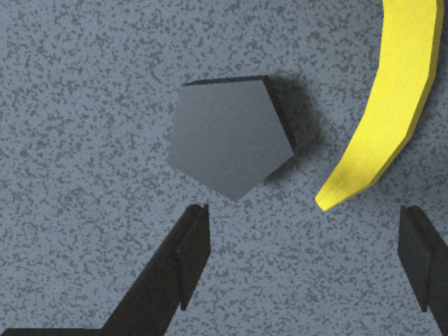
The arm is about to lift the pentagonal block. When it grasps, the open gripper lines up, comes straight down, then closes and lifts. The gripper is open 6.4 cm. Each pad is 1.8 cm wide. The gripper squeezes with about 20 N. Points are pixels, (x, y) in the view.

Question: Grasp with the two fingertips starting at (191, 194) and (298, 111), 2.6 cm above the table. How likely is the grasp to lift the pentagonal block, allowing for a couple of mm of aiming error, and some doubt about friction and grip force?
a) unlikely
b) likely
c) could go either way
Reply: b
